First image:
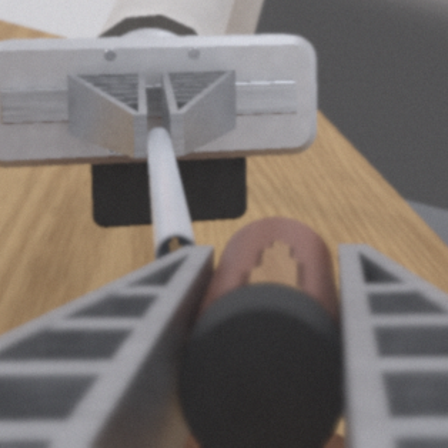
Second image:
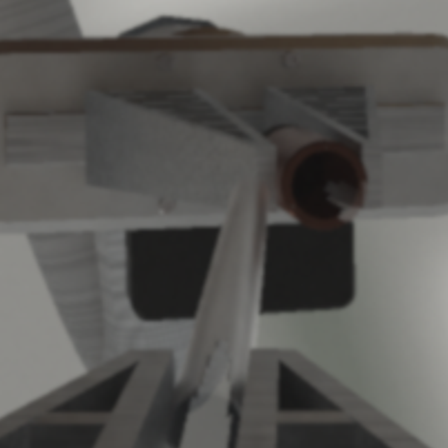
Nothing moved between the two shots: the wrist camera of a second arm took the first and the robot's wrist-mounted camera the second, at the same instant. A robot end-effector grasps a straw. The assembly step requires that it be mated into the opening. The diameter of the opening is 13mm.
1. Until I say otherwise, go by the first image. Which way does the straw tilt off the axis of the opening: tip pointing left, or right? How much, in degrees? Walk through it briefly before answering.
Tip at [176, 254]
50 mm back along its center line: [166, 190]
If it were straight, that would be at [211, 191]
The difference has a component of 42.5 px left
At about 4.66 px/mm, that's 42.5 / 4.66 = 9.1 mm
Its tail end leans asin(9.1 / 50) = 10° that way, so its tip points right
Answer: right, 10°
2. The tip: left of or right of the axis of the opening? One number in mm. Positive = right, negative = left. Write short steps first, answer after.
Tip at [176, 254], opening at [276, 274]
Gap along the axis ≈ 11.9 mm
Pushed straight in, it lands at [163, 276]
Its miss has a component of 105.7 px left
Scale that way ≈ 6.96 px/mm
Offset = 105.7 / 6.96 = 15.2 mm
Answer: -15.2
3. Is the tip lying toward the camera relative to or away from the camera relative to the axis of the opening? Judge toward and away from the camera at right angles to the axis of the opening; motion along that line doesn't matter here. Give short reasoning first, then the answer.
Tip at [176, 254], opening at [276, 274]
Gap along the axis ≈ 11.9 mm
Pushed straight in, it lands at [163, 276]
Its miss has a component of 38.4 px away from the camera
Scale that way ≈ 6.94 px/mm
Offset = 38.4 / 6.94 = 5.5 mm
Answer: away
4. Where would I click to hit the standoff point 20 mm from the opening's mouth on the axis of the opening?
[280, 239]
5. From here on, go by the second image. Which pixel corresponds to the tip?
[250, 195]
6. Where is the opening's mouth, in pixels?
[325, 185]
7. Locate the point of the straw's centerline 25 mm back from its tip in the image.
[246, 218]
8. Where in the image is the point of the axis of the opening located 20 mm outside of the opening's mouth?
[350, 199]
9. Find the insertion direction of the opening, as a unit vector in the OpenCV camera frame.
[-0.17, 0.01, 0.98]
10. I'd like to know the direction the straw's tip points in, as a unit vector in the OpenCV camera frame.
[0.02, 0.00, 1.00]
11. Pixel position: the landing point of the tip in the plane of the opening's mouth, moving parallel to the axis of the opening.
[240, 187]
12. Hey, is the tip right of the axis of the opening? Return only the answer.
no
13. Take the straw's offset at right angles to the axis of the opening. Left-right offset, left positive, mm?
16.2 mm
